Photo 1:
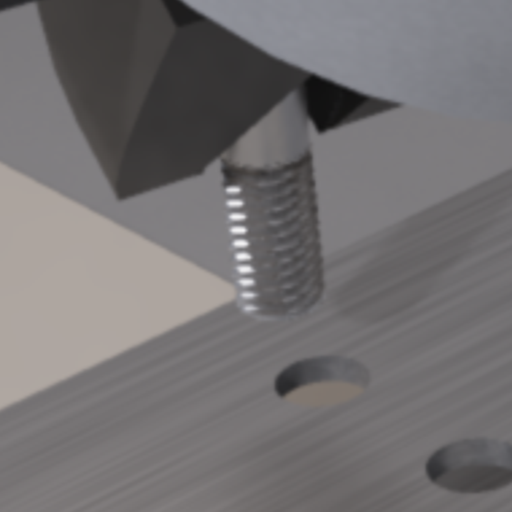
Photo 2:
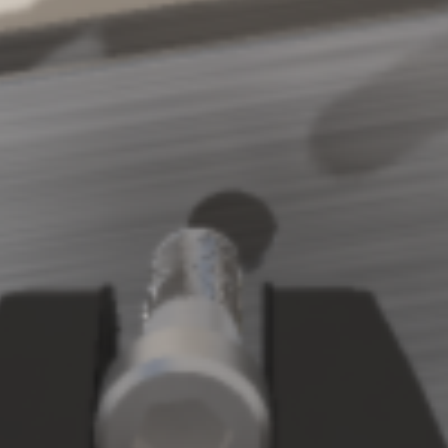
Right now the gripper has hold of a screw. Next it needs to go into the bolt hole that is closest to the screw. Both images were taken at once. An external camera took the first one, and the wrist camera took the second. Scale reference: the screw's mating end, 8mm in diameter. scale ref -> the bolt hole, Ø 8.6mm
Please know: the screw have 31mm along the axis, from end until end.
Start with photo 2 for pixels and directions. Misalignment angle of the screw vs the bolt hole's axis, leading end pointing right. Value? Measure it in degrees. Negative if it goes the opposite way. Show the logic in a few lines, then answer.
Leading end at [196, 267]
30 mm back along its center line: [183, 432]
If it were straight, that would be at [183, 432]
The difference has a component of 0.0 px left
At about 14.26 px/mm, that's 0.0 / 14.26 = 0.0 mm
Its rear end leans asin(0.0 / 30) = 0° that way
So: 0
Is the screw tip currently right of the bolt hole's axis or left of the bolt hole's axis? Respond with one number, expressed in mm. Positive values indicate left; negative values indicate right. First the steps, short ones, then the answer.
Leading end at [196, 267], bolt hole at [231, 233]
Gap along the axis ≈ 9.3 mm
Pushed straight in, it lands at [199, 229]
Its miss has a component of 32.1 px left
Scale that way ≈ 10.76 px/mm
Offset = 32.1 / 10.76 = 3.0 mm
So: 3.0
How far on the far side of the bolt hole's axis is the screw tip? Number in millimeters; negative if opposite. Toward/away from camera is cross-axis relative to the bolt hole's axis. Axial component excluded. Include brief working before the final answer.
Photo 2: leading end at [196, 267], bolt hole at [231, 233]
Photo 1: leading end at [281, 299], bolt hole at [322, 380]
Let g be the gap along the axis, d the offset away from photo 2's camera, and s the offset to the right in photo 2
s ≈ -3.0 mm
In photo 2 it looks 3.1 mm out along the axis: 0.36 g + 0.93 d + 0.03 s = 3.1
In photo 1 it looks 7.4 mm out along the axis: 0.85 g - 0.48 d + 0.21 s = 7.4
Solving: g = 9.3 mm, d = -0.2 mm
So: -0.2
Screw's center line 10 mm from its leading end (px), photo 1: [270, 199]
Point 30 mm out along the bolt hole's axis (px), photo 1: [292, 80]
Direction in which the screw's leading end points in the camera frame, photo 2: [-0.02, -0.33, 0.94]
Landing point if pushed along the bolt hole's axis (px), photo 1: [291, 389]
